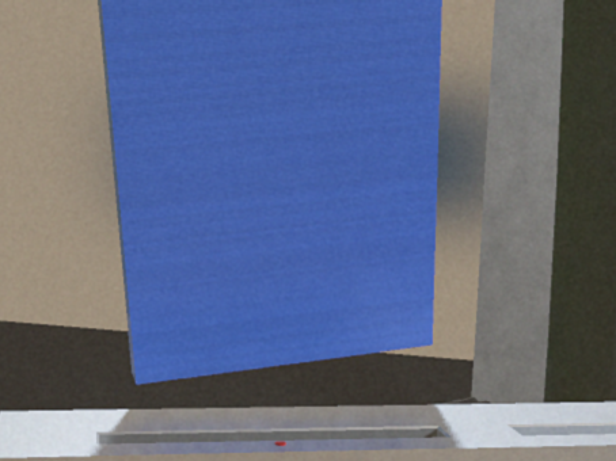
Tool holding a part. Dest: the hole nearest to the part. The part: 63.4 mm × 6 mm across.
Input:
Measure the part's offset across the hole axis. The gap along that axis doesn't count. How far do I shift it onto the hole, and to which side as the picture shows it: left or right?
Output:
1.7 mm to the left
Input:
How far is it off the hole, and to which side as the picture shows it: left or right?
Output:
1.7 mm to the right
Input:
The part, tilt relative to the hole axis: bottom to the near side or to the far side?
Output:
far side
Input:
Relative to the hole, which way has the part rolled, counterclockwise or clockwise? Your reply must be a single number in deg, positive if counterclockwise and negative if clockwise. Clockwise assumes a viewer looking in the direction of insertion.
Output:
+6
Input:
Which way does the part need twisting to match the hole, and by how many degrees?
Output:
Clockwise, 6°
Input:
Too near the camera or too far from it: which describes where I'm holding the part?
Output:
Too far from it.
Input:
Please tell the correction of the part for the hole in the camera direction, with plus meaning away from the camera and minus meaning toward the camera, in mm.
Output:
-27.9 mm
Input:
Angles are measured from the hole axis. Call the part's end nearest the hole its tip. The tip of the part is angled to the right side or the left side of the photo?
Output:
It is angled to the right side.
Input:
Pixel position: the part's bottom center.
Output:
[284, 359]
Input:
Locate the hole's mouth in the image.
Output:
[274, 434]
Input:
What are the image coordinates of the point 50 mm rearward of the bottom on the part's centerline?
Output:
[277, 118]
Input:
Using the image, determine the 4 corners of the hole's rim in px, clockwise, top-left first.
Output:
[98, 432], [437, 426], [448, 436], [98, 443]
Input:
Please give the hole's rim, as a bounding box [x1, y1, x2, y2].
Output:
[98, 426, 448, 443]
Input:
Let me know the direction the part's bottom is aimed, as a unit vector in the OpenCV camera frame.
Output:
[0.03, 0.90, 0.43]
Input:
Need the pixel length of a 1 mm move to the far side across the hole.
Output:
1.4
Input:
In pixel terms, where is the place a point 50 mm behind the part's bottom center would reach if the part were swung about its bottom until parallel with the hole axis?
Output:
[290, 112]
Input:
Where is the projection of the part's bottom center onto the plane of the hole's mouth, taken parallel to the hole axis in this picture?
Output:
[284, 400]
